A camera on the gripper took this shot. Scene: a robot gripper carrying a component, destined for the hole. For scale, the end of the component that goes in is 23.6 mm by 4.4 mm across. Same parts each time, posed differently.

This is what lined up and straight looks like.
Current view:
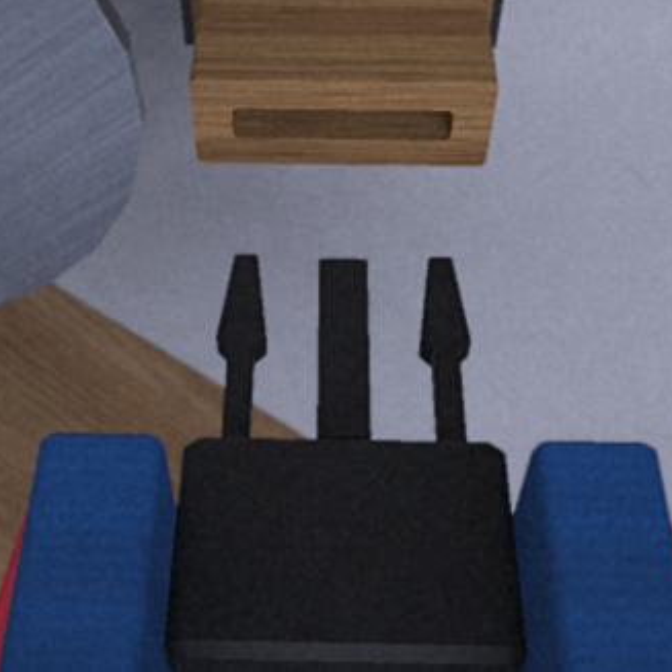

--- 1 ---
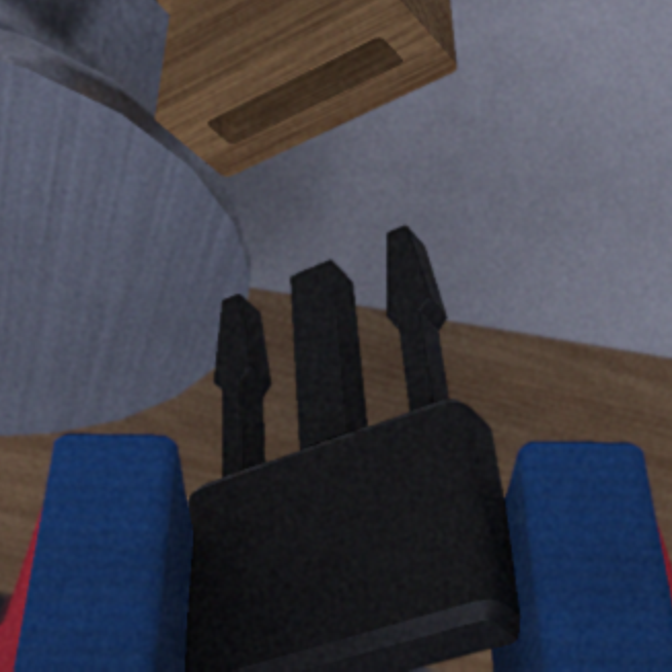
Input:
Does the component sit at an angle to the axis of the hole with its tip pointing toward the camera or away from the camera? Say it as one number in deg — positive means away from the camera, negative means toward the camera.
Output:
2

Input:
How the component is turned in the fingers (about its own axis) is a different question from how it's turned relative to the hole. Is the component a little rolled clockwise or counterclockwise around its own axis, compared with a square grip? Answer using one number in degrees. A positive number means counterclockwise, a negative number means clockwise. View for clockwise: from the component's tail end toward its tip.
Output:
31

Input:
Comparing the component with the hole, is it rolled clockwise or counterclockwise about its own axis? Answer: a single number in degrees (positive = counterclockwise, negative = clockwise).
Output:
-5

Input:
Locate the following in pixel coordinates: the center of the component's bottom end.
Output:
(321, 274)

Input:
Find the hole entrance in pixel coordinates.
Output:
(302, 93)

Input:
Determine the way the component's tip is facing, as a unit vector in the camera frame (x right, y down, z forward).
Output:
[-0.05, -0.70, 0.71]

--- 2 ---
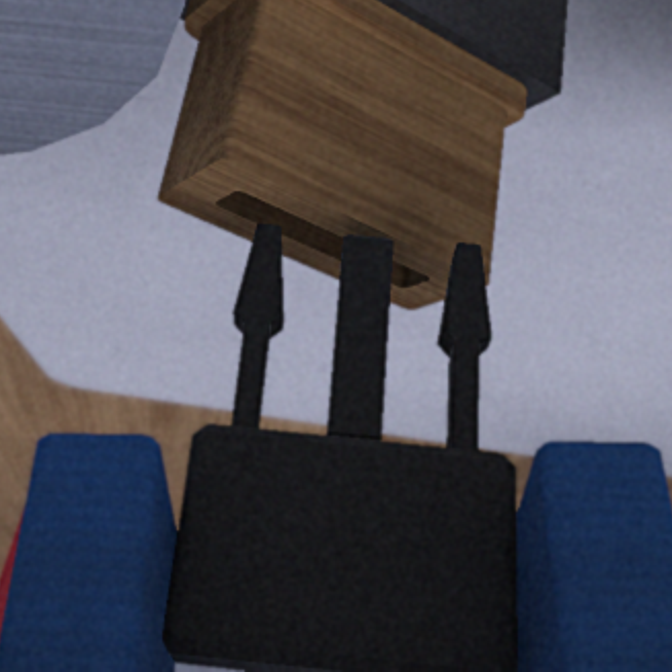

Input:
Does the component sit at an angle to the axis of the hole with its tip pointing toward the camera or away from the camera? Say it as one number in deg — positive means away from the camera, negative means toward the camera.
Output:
3

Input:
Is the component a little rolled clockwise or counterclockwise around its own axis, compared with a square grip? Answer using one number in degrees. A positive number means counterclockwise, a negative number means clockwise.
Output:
-2

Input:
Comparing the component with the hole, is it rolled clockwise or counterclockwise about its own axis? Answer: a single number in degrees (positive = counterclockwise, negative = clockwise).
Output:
33

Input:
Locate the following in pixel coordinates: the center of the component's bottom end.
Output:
(367, 244)

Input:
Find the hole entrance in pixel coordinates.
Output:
(325, 242)

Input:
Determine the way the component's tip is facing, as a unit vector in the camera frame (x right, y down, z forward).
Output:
[0.09, -0.83, 0.55]

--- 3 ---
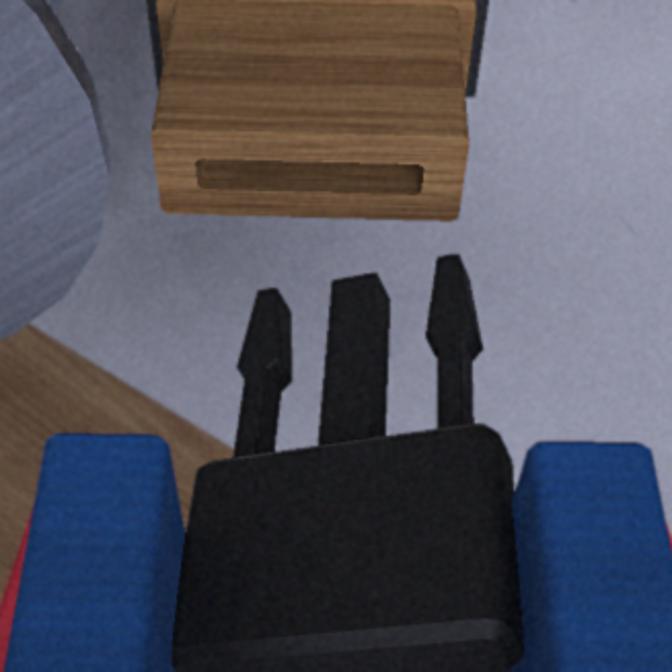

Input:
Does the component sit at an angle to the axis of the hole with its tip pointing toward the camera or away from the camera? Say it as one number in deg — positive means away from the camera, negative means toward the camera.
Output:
4

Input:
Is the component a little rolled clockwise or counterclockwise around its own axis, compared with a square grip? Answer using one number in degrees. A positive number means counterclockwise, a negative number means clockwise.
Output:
21

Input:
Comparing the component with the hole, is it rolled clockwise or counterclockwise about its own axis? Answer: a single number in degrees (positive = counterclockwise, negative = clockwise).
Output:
21

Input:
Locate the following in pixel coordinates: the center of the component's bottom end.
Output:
(361, 286)

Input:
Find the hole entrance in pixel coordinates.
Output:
(309, 176)

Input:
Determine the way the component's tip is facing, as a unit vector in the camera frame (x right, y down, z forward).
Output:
[0.08, -0.66, 0.75]

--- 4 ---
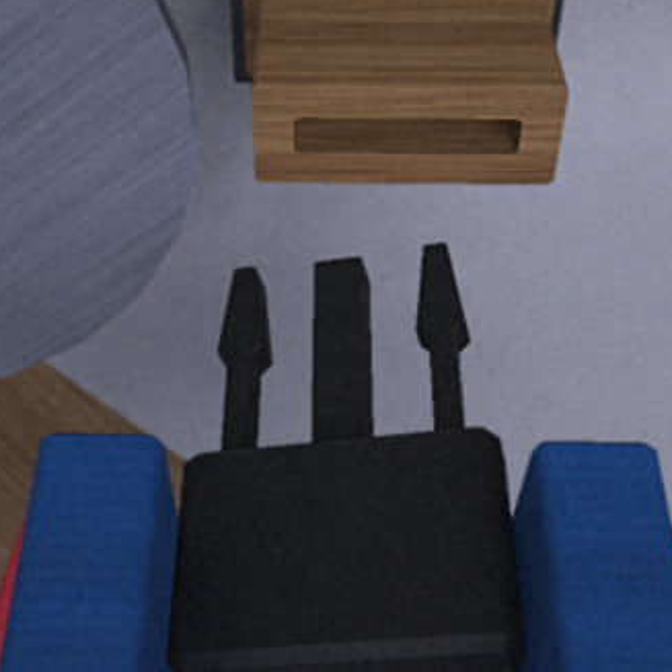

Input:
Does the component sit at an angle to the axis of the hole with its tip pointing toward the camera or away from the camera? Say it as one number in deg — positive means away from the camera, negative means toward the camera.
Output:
-9

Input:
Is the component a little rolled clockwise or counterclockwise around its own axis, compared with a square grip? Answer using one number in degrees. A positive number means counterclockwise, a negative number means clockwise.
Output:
13

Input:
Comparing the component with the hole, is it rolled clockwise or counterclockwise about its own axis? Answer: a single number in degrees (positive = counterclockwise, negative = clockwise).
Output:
13

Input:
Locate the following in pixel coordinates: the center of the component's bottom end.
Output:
(342, 268)

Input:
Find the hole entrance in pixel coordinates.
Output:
(407, 136)

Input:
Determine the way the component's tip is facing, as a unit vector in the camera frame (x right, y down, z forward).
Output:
[0.02, -0.73, 0.68]

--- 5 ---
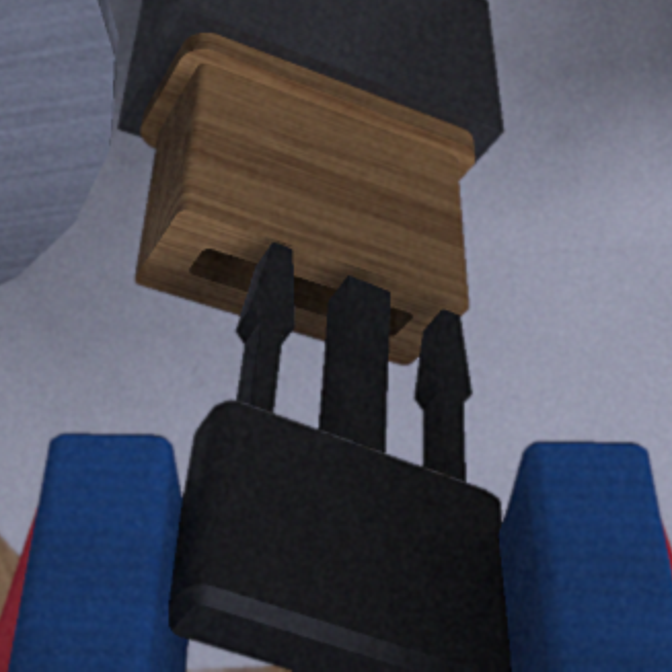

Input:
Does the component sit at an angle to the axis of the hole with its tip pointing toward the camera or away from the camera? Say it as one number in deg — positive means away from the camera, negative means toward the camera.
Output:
6

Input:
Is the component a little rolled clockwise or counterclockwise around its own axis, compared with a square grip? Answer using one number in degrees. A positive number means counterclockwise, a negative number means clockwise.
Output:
-26

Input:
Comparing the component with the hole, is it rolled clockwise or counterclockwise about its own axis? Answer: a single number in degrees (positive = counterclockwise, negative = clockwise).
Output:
1

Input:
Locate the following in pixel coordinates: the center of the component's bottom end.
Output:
(359, 292)

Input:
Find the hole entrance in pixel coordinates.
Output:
(303, 294)

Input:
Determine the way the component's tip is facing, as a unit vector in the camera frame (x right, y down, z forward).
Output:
[0.08, -0.63, 0.77]

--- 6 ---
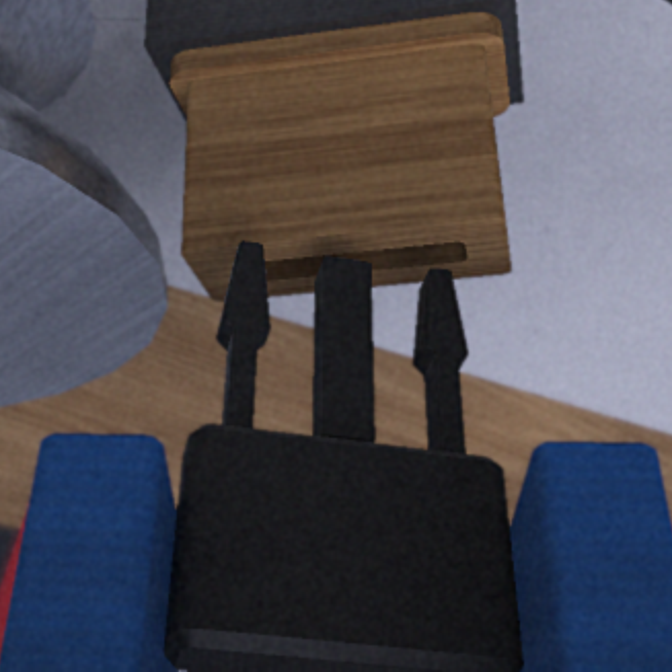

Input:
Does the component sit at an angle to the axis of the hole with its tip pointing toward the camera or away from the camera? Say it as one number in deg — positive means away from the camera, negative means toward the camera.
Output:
11

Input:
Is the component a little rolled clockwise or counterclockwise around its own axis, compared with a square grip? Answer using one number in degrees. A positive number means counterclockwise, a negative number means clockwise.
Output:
-12

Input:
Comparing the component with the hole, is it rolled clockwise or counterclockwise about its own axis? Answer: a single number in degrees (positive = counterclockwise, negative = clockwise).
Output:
-23

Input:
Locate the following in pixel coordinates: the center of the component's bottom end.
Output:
(342, 268)

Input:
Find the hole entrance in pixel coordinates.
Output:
(349, 262)

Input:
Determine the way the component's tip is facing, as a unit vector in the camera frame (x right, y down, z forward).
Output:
[0.02, -0.73, 0.68]

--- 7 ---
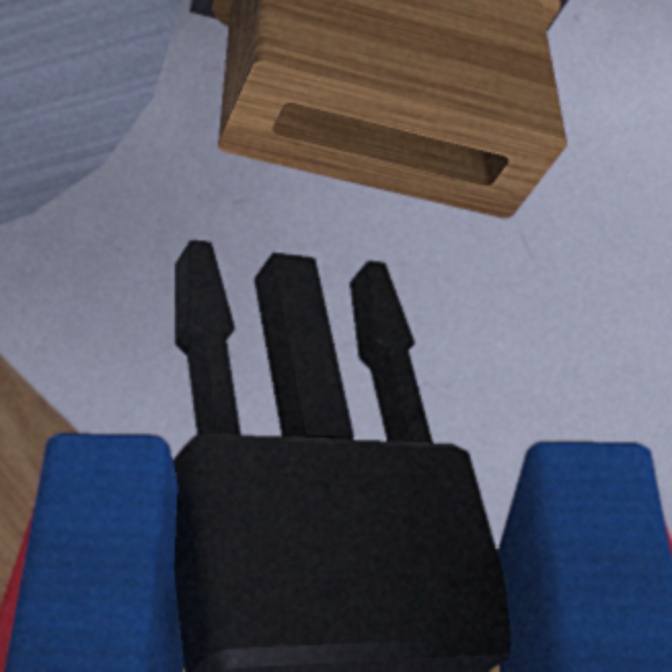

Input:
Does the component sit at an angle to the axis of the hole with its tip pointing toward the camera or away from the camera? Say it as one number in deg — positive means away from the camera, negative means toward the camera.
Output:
-4

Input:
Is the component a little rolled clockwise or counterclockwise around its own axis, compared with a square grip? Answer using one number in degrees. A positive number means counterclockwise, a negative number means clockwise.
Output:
-26

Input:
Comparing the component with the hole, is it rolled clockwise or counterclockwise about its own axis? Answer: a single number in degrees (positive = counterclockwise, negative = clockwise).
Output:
-6

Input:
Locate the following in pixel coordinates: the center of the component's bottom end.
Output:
(283, 263)

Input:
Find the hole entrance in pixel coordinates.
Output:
(391, 145)

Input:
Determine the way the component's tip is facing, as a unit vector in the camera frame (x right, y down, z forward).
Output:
[-0.18, -0.75, 0.64]
